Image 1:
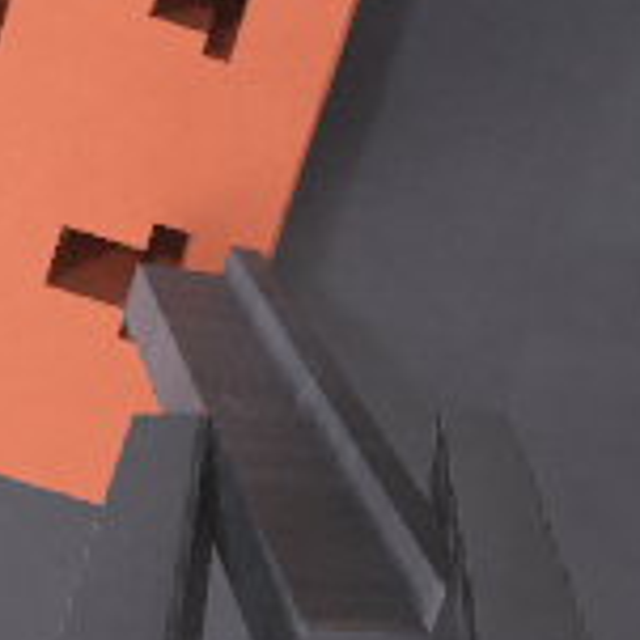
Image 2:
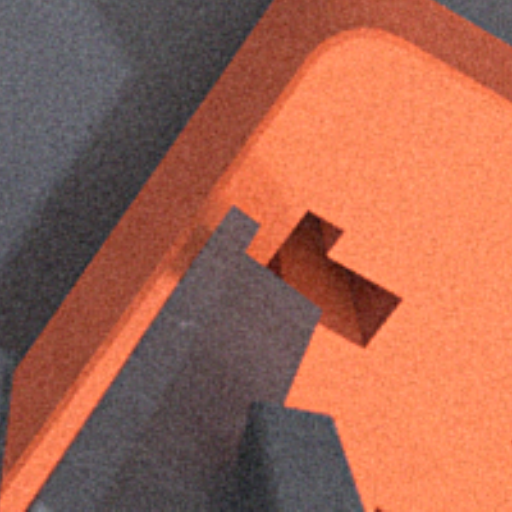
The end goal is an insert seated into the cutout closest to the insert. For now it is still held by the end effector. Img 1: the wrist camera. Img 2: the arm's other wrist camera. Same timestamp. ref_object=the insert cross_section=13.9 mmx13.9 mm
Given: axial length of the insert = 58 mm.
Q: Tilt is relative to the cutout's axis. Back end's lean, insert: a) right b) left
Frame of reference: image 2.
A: b
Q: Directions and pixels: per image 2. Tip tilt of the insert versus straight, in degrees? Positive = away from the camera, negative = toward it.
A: +12°
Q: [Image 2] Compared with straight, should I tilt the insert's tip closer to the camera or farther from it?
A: Closer to the camera.
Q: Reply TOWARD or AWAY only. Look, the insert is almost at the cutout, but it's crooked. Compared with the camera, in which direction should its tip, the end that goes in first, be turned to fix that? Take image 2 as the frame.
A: TOWARD
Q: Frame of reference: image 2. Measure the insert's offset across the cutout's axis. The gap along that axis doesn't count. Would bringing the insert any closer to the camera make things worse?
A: Yes
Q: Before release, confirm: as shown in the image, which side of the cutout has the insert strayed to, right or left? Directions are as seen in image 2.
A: Left
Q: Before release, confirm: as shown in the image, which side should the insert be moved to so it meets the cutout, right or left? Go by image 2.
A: Right
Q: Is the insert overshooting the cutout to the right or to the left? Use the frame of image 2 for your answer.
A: left
